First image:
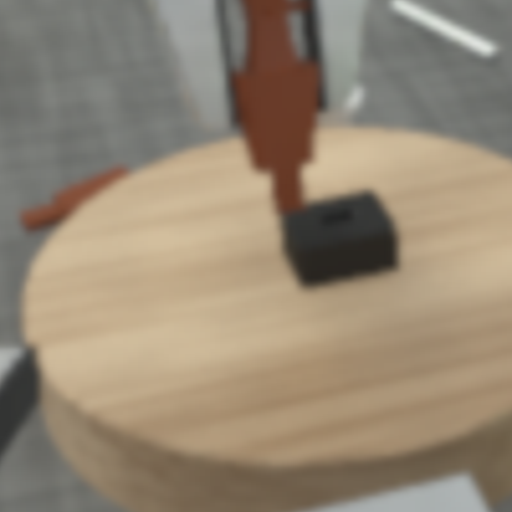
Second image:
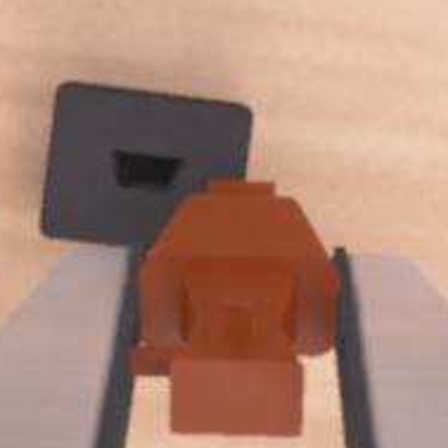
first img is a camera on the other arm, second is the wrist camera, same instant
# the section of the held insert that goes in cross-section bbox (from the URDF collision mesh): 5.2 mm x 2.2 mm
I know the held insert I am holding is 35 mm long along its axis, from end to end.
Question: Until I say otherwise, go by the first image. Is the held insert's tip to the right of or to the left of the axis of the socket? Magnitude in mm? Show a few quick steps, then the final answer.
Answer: Tip at (287, 210), socket at (337, 216)
Gap along the axis ≈ 2.5 mm
Pushed straight in, it lands at (289, 224)
Its miss has a component of 48.6 px left
Scale that way ≈ 6.45 px/mm
Offset = 48.6 / 6.45 = 7.5 mm
Answer: 7.5 mm left
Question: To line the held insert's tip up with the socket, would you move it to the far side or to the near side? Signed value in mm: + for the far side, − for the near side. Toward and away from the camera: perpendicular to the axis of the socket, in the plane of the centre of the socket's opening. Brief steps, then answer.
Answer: Tip at (287, 210), socket at (337, 216)
Gap along the axis ≈ 2.5 mm
Pushed straight in, it lands at (289, 224)
Its miss has a component of 4.4 px to the near side
Scale that way ≈ 3.42 px/mm
Offset = 4.4 / 3.42 = 1.3 mm
Answer: +1.3
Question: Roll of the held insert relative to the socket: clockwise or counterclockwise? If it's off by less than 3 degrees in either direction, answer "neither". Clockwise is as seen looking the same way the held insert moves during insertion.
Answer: counterclockwise
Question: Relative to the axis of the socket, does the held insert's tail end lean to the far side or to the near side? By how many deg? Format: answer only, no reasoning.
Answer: 16 degrees to the far side
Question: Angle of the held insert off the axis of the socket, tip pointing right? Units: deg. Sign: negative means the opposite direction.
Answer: +2
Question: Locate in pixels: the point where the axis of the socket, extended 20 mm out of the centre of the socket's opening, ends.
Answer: (330, 100)
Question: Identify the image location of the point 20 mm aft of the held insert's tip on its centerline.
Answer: (273, 80)
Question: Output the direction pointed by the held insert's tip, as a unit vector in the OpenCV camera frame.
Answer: [0.08, 0.93, 0.36]
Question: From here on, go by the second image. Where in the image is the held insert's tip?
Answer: (241, 193)
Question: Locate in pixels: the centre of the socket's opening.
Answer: (146, 172)
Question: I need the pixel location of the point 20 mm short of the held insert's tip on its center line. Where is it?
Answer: (239, 295)
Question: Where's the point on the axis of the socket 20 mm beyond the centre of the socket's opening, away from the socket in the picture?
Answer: (148, 193)
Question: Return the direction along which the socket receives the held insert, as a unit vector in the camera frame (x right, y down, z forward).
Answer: [-0.04, -0.10, 0.99]
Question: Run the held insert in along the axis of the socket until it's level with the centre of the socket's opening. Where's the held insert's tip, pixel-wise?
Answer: (239, 190)
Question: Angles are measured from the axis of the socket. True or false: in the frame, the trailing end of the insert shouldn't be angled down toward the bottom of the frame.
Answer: True
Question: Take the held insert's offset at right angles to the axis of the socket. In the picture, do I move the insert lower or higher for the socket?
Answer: Move it higher in the picture.
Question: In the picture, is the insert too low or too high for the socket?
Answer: It's too low in the picture.
